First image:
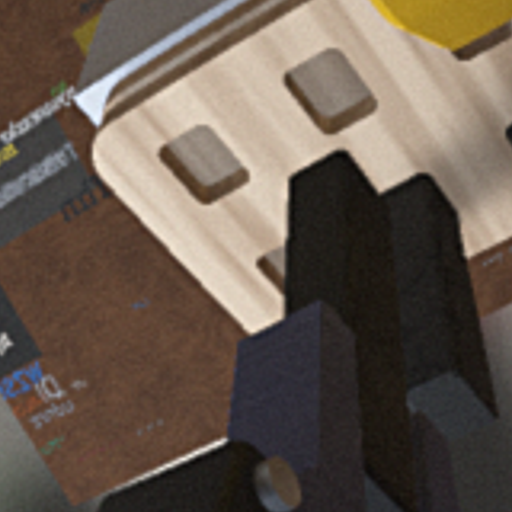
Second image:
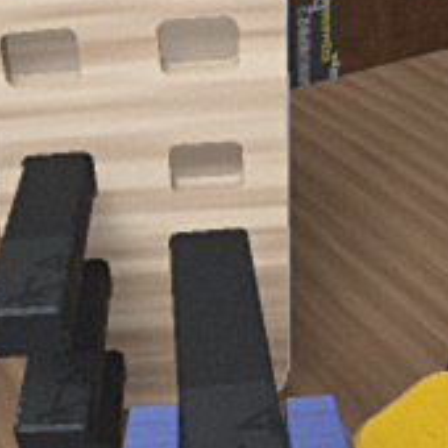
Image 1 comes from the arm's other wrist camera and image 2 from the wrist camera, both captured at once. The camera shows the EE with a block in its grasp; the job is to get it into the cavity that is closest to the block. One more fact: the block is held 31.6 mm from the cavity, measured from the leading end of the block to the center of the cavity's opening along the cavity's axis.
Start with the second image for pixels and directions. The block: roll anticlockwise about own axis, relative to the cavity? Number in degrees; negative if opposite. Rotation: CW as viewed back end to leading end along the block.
0
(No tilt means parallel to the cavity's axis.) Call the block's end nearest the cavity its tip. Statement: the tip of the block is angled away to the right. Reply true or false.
false
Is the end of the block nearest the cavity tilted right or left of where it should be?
left
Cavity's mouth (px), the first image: [330, 92]
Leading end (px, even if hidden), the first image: [339, 192]
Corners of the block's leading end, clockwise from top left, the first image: [291, 176], [342, 148], [386, 208], [336, 234]
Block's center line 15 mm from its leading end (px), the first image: [341, 249]
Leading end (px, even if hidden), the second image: [209, 251]
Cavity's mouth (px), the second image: [206, 167]
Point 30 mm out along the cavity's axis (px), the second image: [209, 245]
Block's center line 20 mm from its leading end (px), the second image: [217, 318]
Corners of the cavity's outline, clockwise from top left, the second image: [167, 145], [242, 140], [244, 189], [171, 194]
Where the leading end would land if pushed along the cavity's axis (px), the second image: [206, 168]
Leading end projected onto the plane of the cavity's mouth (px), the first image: [332, 91]
